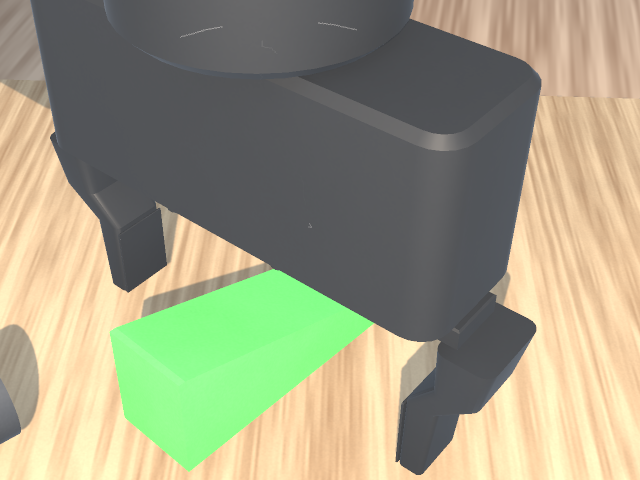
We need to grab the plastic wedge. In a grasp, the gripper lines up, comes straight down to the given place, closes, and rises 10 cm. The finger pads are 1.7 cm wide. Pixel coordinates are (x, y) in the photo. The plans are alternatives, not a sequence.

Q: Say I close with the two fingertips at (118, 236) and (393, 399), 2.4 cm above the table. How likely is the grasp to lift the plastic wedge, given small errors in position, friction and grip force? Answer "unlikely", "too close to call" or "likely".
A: too close to call

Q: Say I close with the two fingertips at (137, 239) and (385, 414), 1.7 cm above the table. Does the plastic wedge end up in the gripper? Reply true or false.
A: true

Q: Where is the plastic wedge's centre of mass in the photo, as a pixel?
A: (255, 339)

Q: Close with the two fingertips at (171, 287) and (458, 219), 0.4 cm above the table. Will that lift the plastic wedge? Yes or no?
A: No

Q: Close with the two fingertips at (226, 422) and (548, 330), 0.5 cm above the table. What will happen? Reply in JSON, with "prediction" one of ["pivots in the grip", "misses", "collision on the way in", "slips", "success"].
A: {"prediction": "collision on the way in"}

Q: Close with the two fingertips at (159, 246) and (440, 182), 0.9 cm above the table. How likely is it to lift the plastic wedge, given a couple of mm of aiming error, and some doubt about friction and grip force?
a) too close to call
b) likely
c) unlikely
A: c

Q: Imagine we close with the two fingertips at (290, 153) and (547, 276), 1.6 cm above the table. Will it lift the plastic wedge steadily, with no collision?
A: No

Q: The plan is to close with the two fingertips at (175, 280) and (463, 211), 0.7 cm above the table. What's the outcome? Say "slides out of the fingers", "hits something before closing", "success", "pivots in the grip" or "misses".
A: slides out of the fingers
